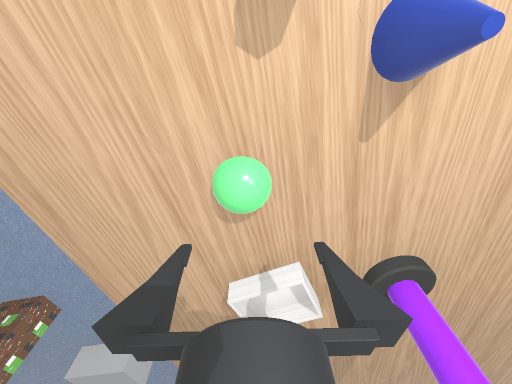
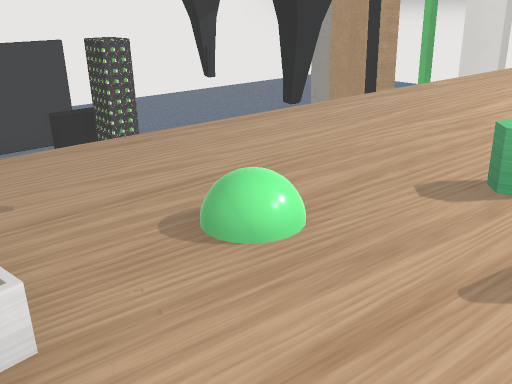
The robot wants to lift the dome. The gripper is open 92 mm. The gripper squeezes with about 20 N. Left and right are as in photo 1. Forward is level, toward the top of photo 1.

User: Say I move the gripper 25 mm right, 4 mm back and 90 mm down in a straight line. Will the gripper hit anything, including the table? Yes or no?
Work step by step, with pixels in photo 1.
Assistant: Path of the gripper's tip: [253, 244] to [275, 188]
Height above the table: 79 mm to -11 mm
After 59 mm, a finger hits the dome at [221, 203].
Answer: Yes
